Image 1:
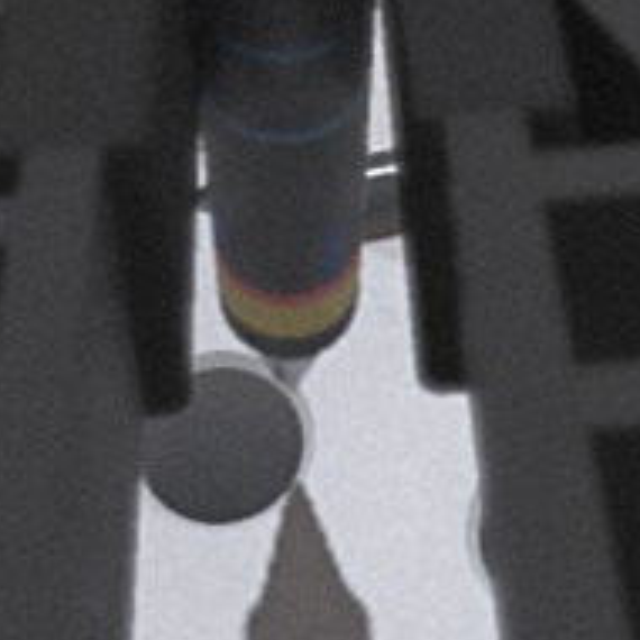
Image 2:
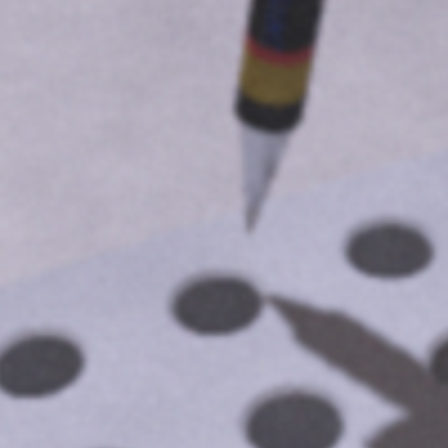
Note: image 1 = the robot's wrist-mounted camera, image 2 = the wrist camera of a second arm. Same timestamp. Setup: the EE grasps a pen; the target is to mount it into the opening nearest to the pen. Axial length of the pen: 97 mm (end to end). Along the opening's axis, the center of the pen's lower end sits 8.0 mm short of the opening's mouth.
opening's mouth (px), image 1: (218, 439)
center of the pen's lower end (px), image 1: (290, 386)
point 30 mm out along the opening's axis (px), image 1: (161, 217)
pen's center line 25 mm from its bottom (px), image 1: (287, 260)
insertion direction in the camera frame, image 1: [0.14, 0.62, 0.77]
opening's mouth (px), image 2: (217, 301)
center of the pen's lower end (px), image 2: (249, 232)
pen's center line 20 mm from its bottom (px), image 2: (269, 107)
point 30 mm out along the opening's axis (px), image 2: (199, 103)
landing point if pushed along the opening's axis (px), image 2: (252, 281)
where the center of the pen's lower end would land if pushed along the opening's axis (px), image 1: (301, 439)
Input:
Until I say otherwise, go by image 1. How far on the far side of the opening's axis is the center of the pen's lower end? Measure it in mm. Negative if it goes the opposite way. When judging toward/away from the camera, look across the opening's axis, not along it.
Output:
-1.3
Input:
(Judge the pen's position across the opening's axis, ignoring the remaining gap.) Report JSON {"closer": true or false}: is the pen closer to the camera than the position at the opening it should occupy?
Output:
{"closer": true}
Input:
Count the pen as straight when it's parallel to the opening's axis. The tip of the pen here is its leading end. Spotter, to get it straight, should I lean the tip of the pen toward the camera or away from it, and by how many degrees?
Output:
Toward the camera, 11°
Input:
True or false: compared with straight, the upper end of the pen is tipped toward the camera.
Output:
True
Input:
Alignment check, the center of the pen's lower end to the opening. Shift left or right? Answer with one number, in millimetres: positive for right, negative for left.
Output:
-5.4
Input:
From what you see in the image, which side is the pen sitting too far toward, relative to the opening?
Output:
The right
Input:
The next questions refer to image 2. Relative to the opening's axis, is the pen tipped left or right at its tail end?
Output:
right
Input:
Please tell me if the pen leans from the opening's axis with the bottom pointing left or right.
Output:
left
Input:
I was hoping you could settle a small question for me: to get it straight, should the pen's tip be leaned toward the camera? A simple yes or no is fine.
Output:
Yes
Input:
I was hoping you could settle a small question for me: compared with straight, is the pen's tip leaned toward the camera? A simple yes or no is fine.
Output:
No
